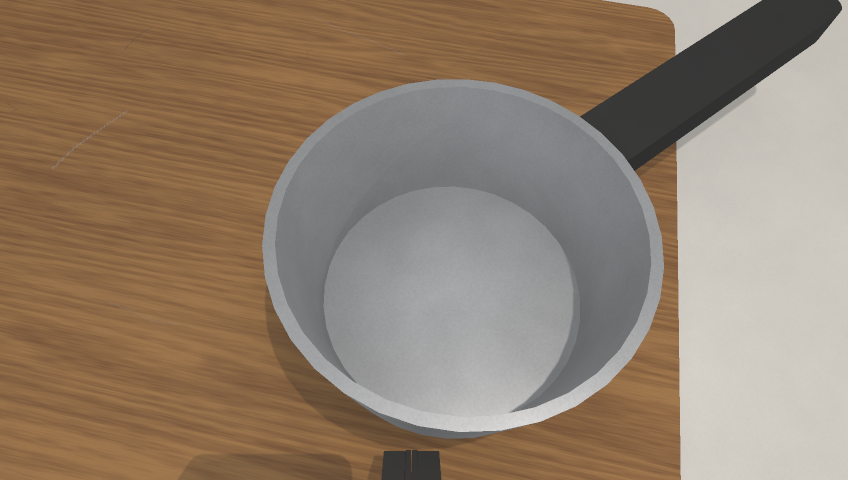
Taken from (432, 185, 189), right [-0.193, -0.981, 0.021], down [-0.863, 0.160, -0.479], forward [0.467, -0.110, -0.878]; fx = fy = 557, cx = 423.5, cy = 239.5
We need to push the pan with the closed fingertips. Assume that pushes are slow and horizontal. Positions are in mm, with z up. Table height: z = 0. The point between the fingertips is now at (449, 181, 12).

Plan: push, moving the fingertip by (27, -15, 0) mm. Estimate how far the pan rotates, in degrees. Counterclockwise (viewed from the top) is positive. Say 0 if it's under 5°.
0
